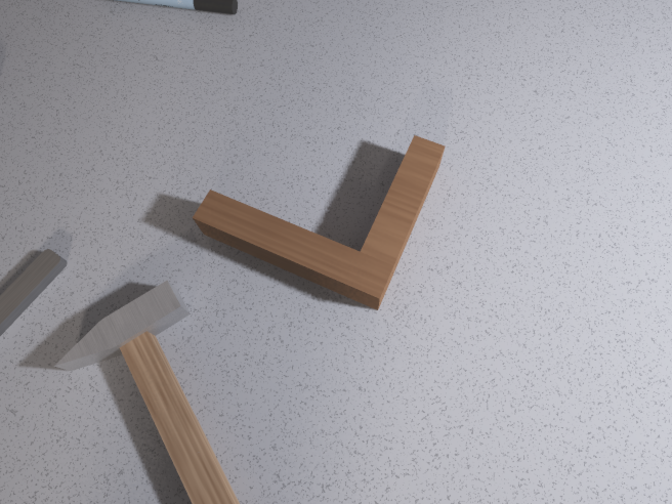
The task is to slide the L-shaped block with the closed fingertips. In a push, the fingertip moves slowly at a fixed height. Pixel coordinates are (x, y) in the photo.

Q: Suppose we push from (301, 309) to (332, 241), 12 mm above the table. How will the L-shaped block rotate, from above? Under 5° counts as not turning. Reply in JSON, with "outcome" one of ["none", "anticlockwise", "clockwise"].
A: {"outcome": "none"}
